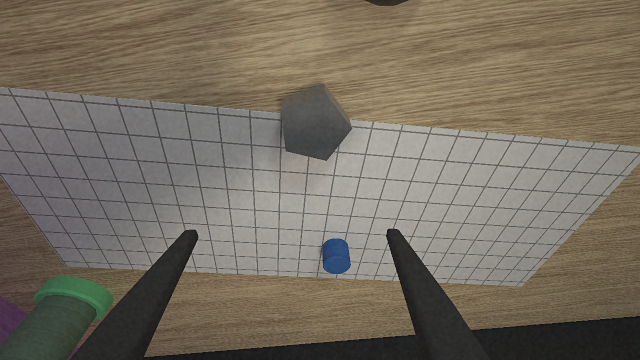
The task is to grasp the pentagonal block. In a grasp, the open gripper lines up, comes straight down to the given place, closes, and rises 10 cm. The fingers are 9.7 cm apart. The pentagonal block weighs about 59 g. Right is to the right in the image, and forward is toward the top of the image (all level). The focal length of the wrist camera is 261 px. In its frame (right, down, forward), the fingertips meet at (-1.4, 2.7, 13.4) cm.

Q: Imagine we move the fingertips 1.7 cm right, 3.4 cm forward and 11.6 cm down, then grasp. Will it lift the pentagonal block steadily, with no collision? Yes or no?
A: No
